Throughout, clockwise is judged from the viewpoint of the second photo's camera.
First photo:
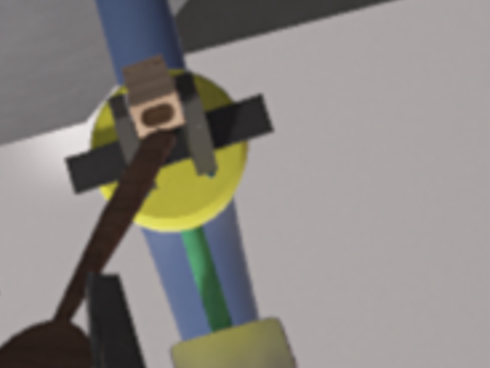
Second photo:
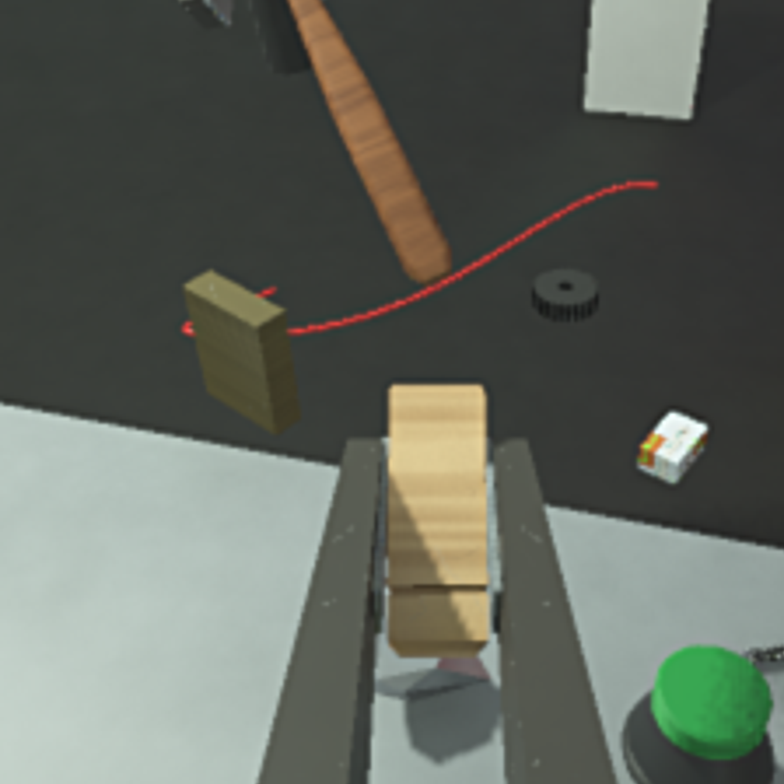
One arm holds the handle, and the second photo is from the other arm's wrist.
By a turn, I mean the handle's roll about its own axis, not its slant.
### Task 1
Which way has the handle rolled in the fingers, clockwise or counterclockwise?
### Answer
clockwise
